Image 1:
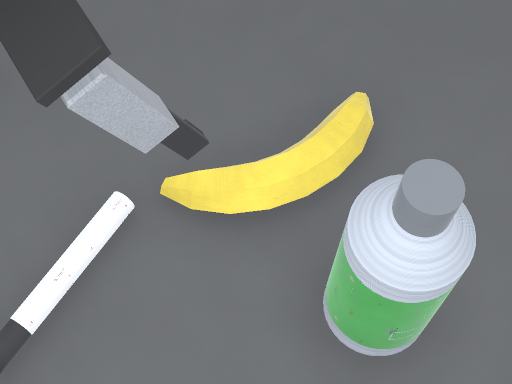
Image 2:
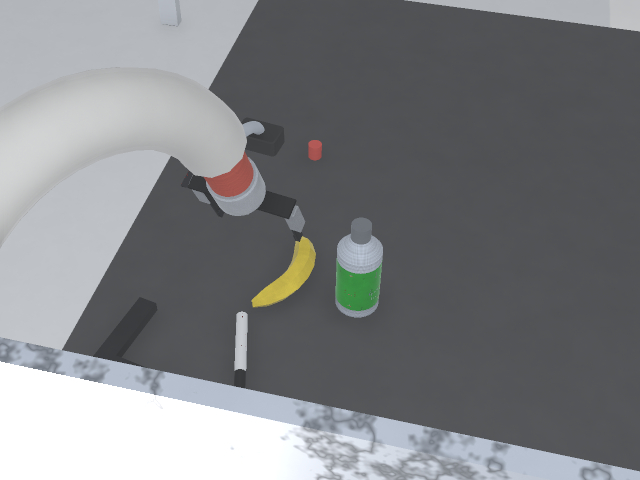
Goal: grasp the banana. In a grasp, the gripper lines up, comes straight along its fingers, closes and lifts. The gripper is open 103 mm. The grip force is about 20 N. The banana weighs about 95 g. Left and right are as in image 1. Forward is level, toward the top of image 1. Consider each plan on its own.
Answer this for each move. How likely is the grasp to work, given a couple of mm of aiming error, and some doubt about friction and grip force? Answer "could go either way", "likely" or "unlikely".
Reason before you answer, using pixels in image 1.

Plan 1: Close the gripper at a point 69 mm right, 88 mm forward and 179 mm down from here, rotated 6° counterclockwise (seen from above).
Open fingertips: (225, 59) and (320, 164)
Their height above the table: 15 mm
Way in: a finger hits the banana at (309, 165).
Answer: unlikely

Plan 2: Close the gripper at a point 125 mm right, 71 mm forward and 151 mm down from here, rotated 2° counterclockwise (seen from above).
Open fingertips: (314, 53) and (413, 170)
Their height above the table: 44 mm
Way in: clear.
Between the pads: nothing. They close 17 mm short of it.
Answer: unlikely
